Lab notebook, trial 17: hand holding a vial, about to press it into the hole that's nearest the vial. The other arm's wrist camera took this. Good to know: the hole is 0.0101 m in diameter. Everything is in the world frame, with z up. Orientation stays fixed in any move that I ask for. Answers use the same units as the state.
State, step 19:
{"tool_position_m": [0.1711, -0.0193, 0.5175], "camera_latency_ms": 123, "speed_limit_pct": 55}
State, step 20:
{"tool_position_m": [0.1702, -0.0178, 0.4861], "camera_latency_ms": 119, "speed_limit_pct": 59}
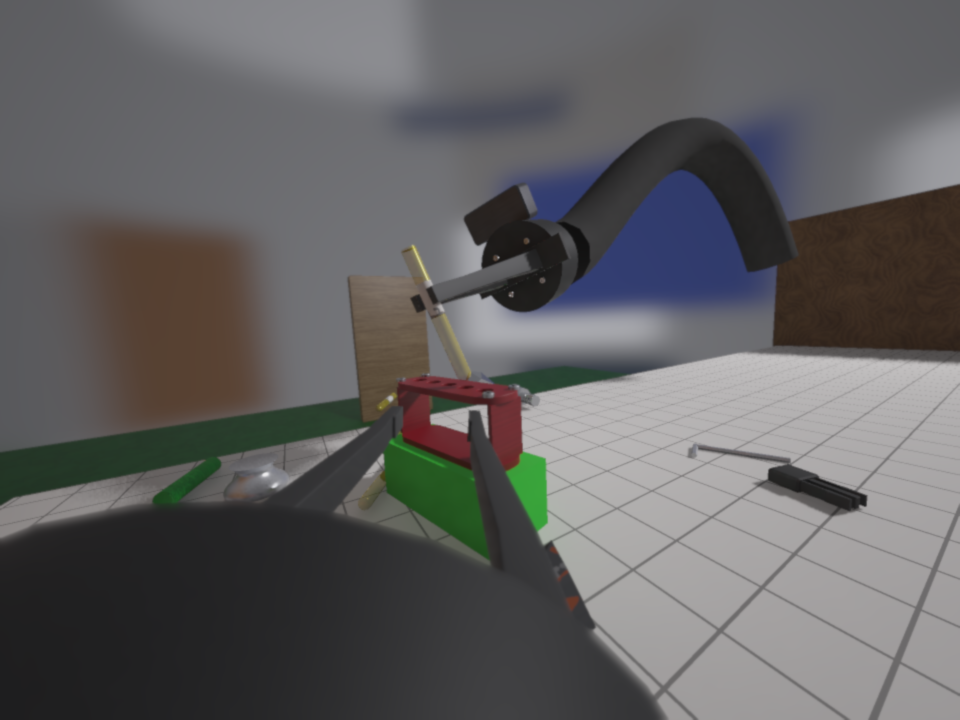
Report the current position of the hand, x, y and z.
[0.1702, -0.0178, 0.4861]

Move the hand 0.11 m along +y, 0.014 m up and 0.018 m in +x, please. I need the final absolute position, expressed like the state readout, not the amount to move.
[0.1882, 0.0922, 0.5001]

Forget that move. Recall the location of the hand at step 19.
[0.1711, -0.0193, 0.5175]
